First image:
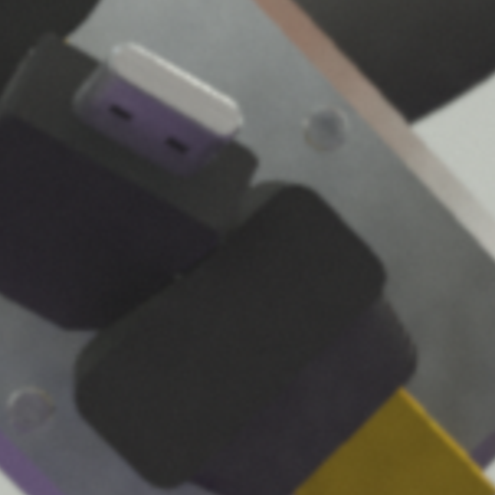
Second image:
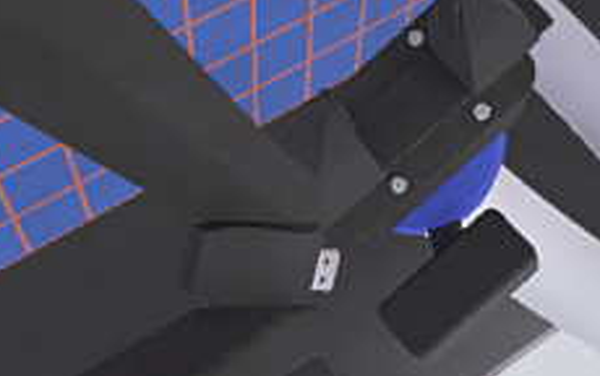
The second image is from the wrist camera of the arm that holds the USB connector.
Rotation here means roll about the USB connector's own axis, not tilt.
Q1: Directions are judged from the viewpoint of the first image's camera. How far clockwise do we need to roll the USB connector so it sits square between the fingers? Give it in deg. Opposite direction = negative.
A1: 17
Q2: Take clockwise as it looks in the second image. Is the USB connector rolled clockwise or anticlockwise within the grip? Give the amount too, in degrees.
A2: clockwise, 17 degrees
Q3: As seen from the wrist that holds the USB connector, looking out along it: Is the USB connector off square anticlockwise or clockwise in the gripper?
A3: clockwise
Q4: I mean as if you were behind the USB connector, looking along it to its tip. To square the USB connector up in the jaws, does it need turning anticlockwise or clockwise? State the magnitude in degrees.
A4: anticlockwise, 17 degrees
